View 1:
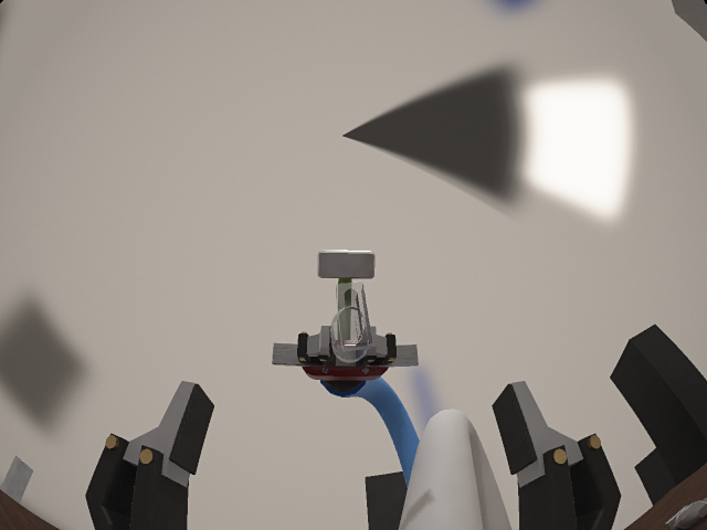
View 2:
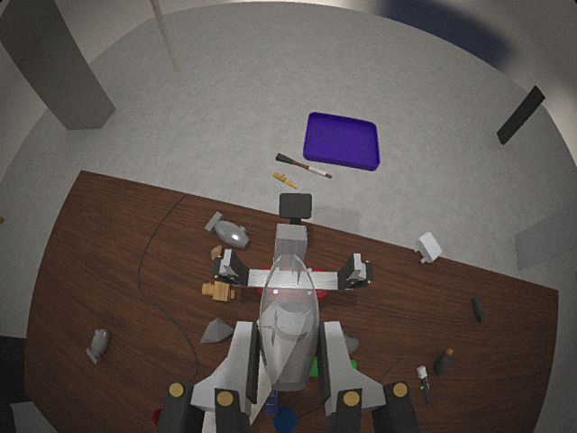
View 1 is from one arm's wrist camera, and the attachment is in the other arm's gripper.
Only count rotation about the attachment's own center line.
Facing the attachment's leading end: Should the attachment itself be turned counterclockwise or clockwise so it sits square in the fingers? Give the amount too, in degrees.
6° clockwise

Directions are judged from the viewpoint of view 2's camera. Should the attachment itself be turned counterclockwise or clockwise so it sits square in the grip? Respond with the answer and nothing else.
Counterclockwise

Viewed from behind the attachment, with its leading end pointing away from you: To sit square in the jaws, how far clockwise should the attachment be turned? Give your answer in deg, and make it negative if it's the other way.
-6

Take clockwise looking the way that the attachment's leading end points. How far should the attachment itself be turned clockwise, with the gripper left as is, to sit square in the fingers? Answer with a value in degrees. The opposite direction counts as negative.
-6
